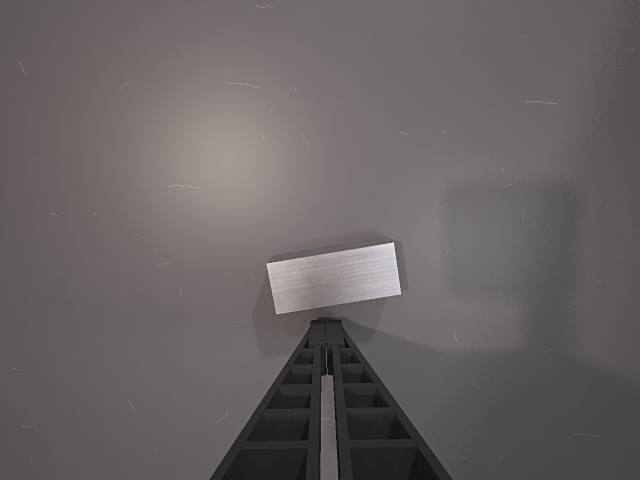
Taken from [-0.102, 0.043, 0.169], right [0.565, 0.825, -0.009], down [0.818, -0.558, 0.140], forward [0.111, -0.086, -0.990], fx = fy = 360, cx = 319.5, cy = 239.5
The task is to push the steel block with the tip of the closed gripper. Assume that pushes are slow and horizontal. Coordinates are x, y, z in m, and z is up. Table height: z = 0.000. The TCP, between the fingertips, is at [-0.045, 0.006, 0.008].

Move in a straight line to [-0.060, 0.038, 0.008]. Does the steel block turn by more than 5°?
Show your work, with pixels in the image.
The push goes from [326, 334] to [366, 271].
In the image, it goes mostly up.
The center of mass is at [333, 273].
The push's line passes right of the center of mass.
Pushing up, right of the center of mass, turns it counterclockwise.
Answer: Yes.
